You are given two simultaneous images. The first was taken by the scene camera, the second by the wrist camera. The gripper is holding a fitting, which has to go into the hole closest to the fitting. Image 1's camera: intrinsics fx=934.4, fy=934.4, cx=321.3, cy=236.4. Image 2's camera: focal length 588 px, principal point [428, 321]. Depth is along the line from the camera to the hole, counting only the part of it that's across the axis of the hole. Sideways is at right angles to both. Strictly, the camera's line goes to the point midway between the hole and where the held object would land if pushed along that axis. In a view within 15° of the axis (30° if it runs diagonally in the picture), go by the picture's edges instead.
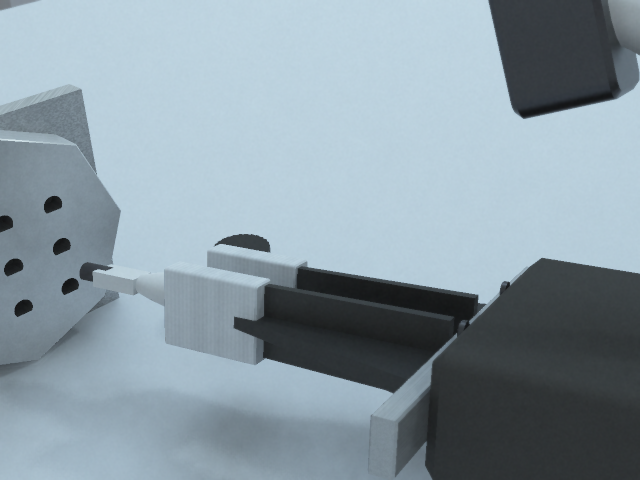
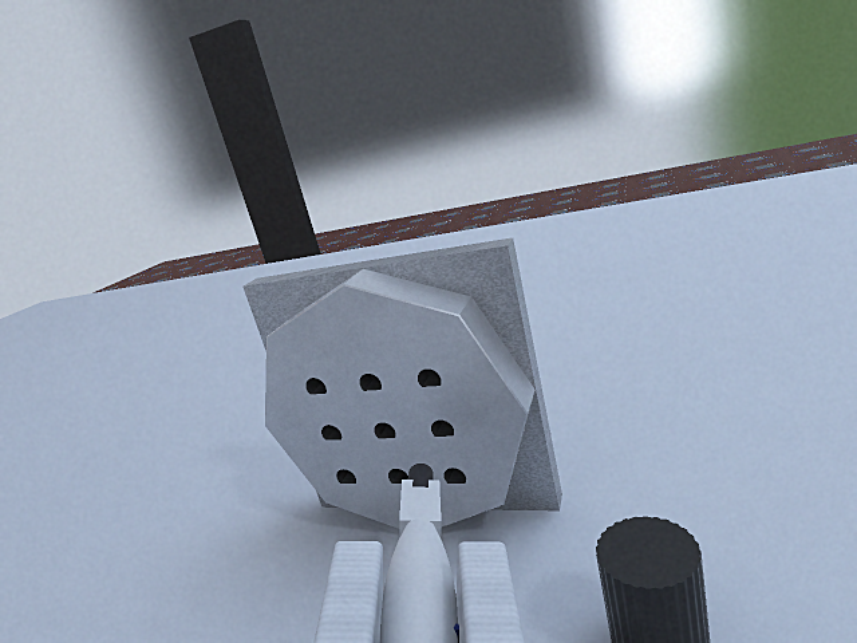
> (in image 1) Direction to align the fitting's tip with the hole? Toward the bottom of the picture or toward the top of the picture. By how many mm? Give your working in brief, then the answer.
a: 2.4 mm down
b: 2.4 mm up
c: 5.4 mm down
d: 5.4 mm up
Tip at [85, 271], hole at [61, 247]
Gap along the axis ≈ 15.9 mm
Pushed straight in, it lands at [59, 254]
Its miss has a component of 7.7 px toward the bottom of the picture
Scale that way ≈ 3.15 px/mm
Offset = 7.7 / 3.15 = 2.4 mm
So: b
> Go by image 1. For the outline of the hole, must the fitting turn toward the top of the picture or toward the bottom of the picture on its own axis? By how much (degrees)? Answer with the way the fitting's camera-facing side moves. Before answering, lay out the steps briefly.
Across its tip, its midline runs from [85, 264] to [85, 279]
Matched to the hole, that would run from [84, 265] to [87, 278]
So it's rolled about 14° toward the top of the picture
So: 14 degrees down
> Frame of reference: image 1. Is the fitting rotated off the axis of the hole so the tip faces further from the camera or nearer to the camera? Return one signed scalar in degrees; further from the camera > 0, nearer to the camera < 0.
-10
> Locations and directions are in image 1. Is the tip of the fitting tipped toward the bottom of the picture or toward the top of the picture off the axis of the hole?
Down
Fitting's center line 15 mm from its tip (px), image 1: [124, 279]
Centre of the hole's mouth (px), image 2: [442, 430]
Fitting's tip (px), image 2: [420, 473]
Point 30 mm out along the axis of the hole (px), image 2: [404, 504]
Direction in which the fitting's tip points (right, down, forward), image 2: [-0.01, -0.30, 0.95]
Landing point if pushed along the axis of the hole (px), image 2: [439, 437]
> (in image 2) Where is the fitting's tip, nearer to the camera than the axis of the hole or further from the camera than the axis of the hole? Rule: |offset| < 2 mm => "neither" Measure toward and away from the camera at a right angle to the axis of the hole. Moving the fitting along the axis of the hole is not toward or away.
Further
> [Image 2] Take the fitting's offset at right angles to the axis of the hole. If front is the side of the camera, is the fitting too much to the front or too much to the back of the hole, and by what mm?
Too much to the back, 2.6 mm.
